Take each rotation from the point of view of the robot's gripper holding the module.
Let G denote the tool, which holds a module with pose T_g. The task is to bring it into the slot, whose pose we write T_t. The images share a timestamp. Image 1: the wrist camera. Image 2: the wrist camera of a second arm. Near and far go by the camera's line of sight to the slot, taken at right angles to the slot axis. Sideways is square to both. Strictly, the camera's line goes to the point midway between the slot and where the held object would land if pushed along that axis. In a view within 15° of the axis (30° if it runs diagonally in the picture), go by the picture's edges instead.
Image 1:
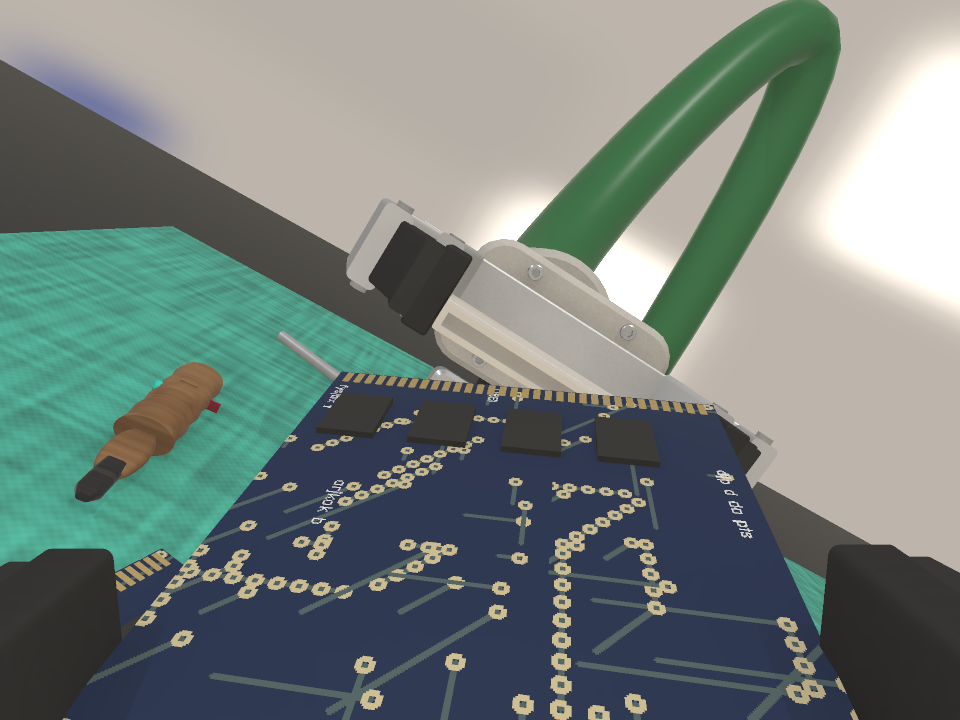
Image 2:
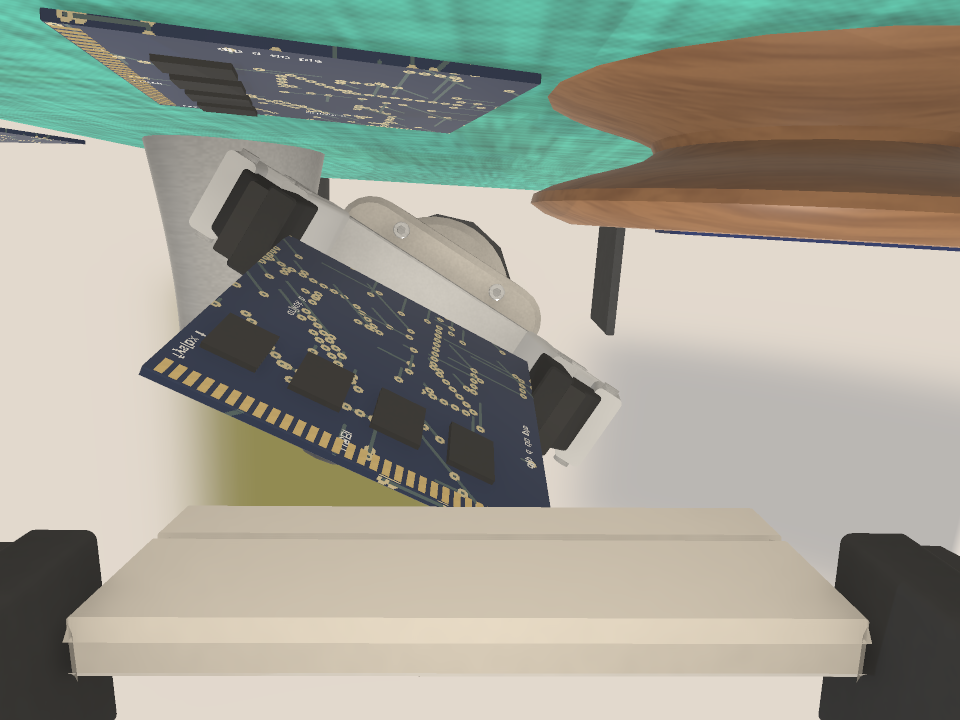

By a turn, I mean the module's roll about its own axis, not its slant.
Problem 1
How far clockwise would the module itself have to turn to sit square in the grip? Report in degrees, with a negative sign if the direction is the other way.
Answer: -2

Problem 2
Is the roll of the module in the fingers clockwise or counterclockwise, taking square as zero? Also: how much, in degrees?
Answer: clockwise, 2°
